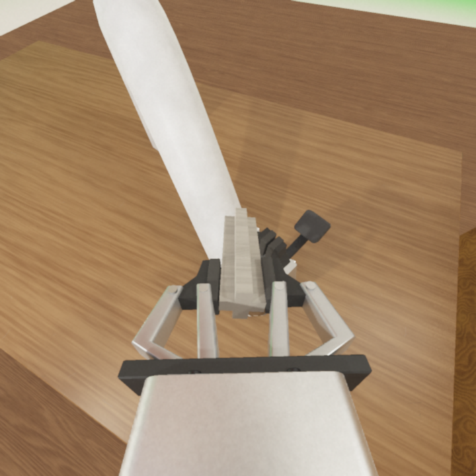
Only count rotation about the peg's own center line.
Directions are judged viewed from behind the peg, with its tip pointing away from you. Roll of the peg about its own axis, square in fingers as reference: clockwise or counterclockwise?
Clockwise
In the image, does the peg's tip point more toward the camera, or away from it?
Away
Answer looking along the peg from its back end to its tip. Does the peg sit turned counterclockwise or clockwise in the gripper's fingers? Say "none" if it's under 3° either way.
Clockwise
